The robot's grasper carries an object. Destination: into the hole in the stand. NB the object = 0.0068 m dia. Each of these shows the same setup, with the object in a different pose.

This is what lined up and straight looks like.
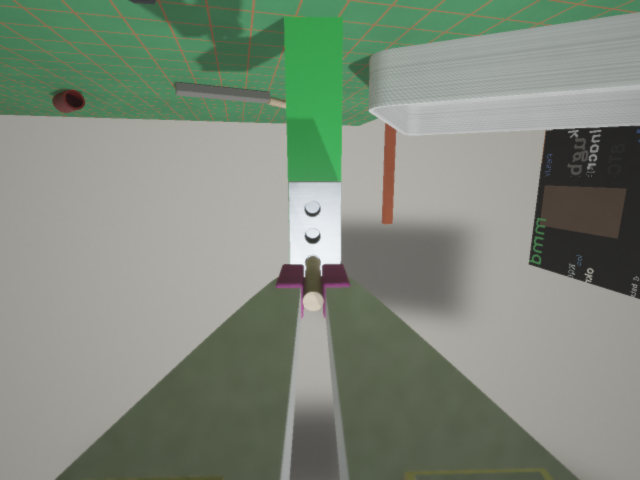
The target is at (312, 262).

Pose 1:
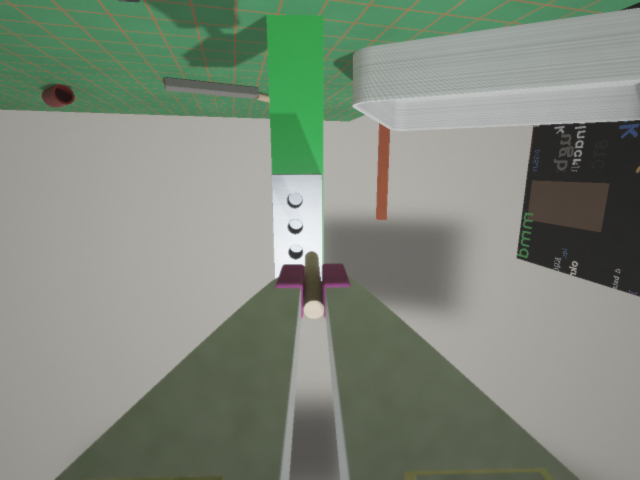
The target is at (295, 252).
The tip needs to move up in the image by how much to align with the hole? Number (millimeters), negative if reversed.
+0.7

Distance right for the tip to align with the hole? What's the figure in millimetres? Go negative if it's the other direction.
-7.8

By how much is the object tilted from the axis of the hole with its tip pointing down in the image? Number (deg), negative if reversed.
-6
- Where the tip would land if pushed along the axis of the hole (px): (311, 253)

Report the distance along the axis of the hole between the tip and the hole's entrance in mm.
Can't tell exactly when looking along the axis: roughly 0 to 13 mm. A look from the side would help.

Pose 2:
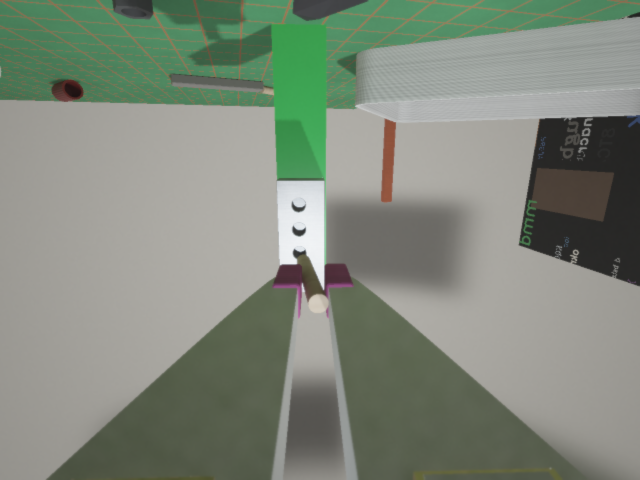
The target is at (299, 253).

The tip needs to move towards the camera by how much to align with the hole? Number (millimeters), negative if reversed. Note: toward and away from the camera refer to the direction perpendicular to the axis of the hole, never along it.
-2.0

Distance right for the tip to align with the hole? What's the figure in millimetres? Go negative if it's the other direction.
-2.4

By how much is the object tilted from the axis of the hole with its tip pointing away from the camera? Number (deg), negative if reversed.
+3
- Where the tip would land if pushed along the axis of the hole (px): (304, 249)
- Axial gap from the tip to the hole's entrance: 18.7 mm
